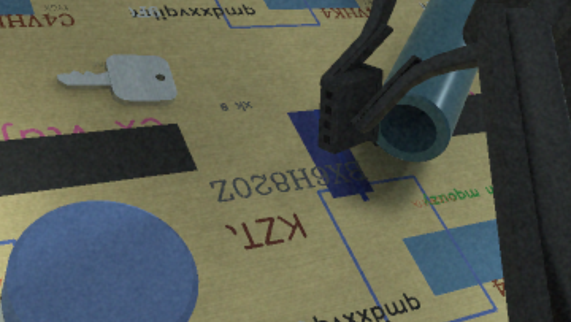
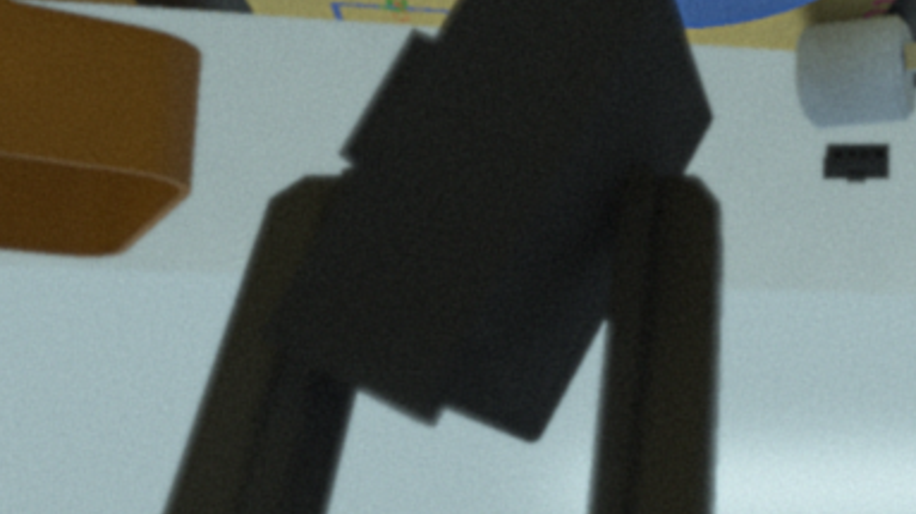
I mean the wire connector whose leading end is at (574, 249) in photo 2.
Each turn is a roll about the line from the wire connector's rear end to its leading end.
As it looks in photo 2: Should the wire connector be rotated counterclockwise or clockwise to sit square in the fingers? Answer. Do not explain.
Counterclockwise
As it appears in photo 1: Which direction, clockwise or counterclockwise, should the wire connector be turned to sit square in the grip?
Clockwise
